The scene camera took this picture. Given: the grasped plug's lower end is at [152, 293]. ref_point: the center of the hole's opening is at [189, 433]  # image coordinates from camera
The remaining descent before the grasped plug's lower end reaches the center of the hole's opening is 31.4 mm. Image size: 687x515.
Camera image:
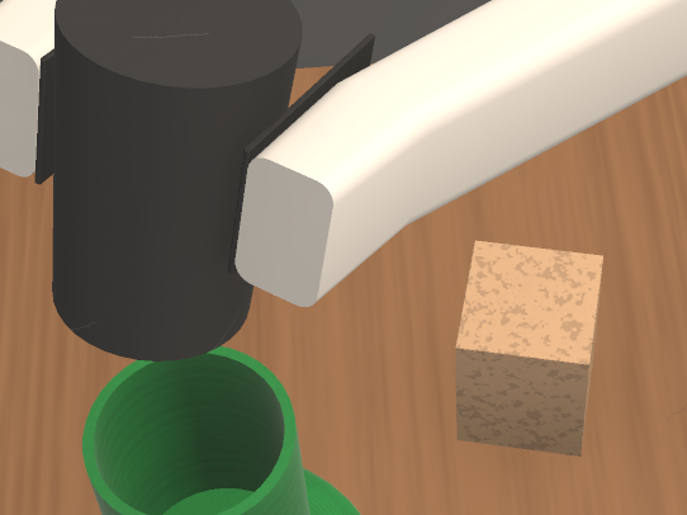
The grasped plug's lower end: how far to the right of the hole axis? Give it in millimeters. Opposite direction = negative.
0
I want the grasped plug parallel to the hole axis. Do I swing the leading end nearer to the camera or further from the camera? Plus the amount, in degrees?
further, 12°
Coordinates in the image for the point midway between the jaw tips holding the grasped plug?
[137, 167]
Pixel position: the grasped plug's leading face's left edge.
[53, 299]
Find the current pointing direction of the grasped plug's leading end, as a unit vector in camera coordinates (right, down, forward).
[-0.16, 0.78, 0.61]
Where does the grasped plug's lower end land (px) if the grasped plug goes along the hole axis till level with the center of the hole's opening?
[187, 435]
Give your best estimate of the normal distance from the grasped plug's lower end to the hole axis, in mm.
0 mm
